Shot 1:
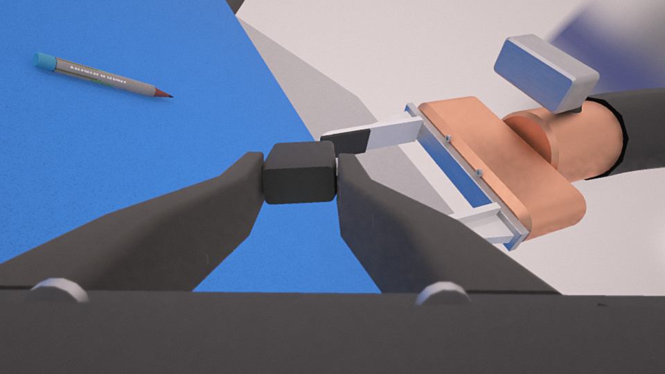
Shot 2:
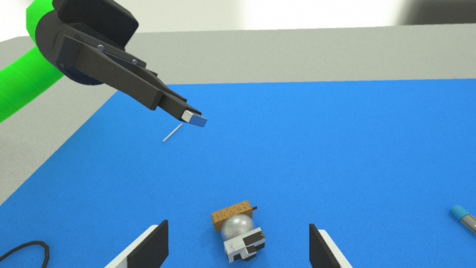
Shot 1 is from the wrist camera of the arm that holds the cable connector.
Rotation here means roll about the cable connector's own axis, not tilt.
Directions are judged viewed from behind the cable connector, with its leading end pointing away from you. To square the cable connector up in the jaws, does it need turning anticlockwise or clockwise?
Clockwise
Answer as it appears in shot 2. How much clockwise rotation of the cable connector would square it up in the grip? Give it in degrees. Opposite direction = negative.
-4
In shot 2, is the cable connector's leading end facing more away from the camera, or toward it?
Toward
